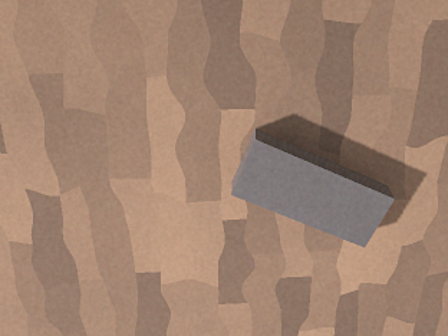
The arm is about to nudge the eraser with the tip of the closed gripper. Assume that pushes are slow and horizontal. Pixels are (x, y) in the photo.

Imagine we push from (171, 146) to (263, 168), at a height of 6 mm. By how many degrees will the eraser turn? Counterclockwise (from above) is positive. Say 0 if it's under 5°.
0
